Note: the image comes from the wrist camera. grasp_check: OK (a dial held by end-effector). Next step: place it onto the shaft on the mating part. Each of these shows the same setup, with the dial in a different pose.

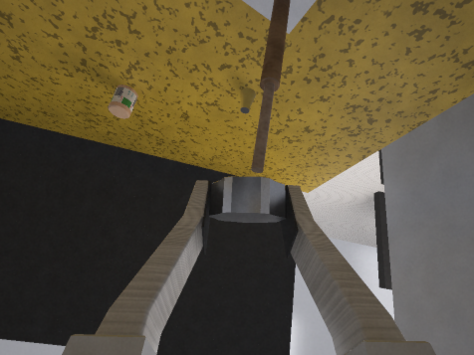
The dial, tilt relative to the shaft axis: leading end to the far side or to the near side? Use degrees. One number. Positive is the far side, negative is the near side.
-6
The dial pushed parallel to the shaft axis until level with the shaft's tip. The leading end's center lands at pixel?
[250, 170]
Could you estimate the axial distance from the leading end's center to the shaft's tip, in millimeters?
8.5 mm

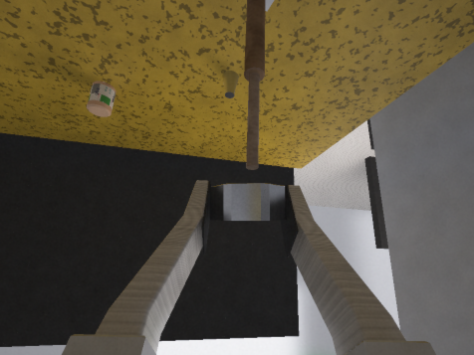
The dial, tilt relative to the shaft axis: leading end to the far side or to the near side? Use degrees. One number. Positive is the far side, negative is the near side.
-10
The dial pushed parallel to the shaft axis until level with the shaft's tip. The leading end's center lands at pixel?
[248, 168]
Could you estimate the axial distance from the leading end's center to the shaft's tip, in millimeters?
9.5 mm

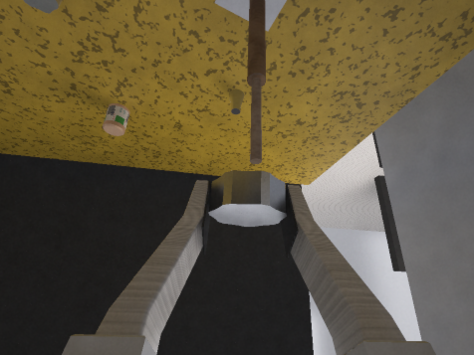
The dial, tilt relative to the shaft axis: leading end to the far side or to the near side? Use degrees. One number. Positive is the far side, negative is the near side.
2
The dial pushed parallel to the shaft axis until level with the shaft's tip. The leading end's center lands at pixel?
[248, 160]
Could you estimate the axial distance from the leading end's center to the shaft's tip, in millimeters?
13.8 mm

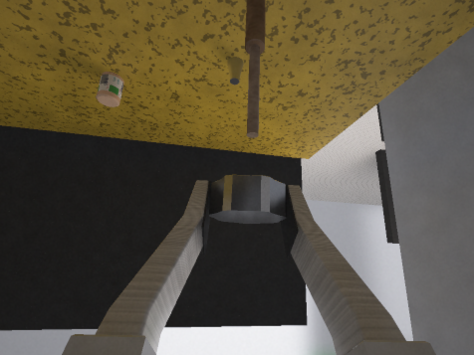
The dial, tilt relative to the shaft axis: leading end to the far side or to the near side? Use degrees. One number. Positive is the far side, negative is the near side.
2
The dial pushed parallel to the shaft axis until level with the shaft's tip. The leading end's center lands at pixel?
[249, 138]
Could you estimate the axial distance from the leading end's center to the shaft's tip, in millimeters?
25.4 mm

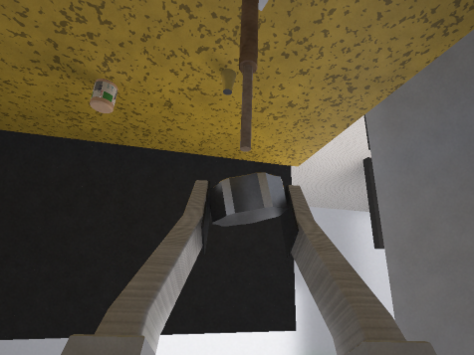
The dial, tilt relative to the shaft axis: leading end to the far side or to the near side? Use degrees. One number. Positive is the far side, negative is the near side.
1
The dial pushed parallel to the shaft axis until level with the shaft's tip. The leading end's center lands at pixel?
[246, 143]
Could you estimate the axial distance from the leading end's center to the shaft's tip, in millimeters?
22.6 mm

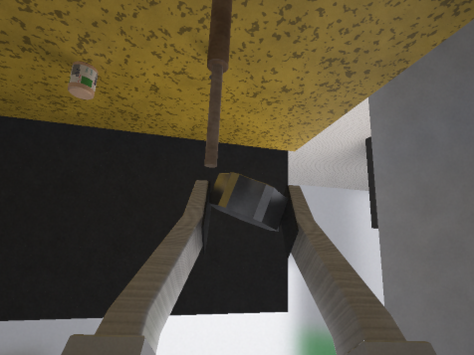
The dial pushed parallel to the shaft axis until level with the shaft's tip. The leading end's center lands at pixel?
[254, 168]
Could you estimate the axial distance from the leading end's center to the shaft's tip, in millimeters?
9.5 mm

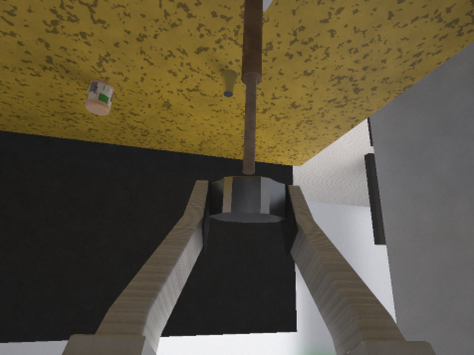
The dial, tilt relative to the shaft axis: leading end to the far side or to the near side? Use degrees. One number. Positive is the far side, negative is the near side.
0
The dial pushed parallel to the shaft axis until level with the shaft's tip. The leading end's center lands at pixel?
[248, 172]
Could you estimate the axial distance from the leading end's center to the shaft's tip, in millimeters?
7.2 mm

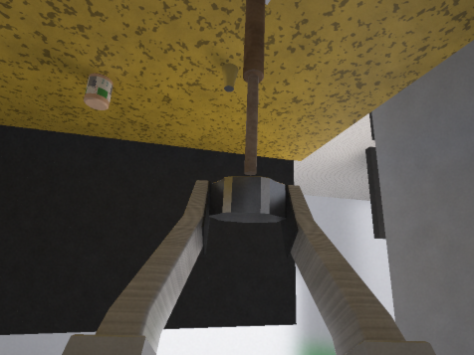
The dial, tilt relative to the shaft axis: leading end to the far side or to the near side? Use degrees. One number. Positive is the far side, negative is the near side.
2
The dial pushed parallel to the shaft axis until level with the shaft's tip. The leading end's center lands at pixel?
[248, 174]
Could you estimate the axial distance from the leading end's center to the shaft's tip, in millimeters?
6.4 mm
